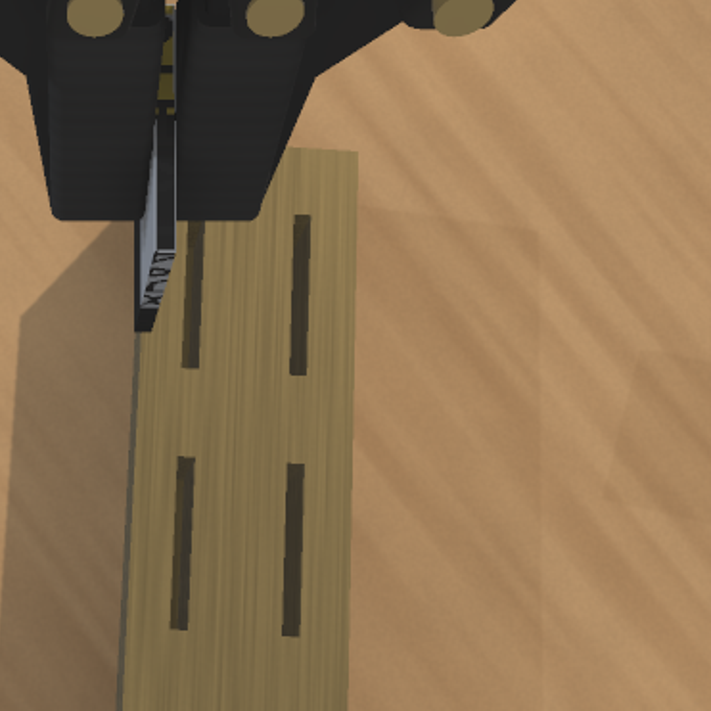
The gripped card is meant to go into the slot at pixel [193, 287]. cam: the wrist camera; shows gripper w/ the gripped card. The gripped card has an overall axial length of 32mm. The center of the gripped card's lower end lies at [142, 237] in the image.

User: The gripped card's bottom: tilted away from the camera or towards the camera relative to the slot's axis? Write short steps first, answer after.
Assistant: If it were straight, the gripped card would be seen about 27° from end-on
It's seen about 19° from end-on
Its tail end leans 27 - 19 = 8° towards the camera, so its bottom points away from the camera
Final answer: away
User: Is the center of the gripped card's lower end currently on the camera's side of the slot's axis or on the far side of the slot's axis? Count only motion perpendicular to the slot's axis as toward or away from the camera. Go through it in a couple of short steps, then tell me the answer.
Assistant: Bottom at [142, 237], slot at [193, 287]
Gap along the axis ≈ 20.1 mm
Pushed straight in, it lands at [130, 302]
Its miss has a component of 30.3 px towards the camera
Scale that way ≈ 6.61 px/mm
Offset = 30.3 / 6.61 = 4.6 mm
Final answer: camera's side
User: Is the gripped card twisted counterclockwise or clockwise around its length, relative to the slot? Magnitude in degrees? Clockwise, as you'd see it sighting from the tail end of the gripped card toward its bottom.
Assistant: 3 degrees counterclockwise
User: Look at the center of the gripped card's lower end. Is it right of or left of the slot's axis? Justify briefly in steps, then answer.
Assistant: Bottom at [142, 237], slot at [193, 287]
Gap along the axis ≈ 20.1 mm
Pushed straight in, it lands at [130, 302]
Its miss has a component of 57.6 px left
Scale that way ≈ 6.99 px/mm
Offset = 57.6 / 6.99 = 8.2 mm
Final answer: left
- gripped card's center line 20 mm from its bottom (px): [155, 175]
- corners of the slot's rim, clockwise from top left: [188, 207], [205, 208], [198, 369], [181, 368]
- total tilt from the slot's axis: 8 degrees
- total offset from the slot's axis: 9.4 mm
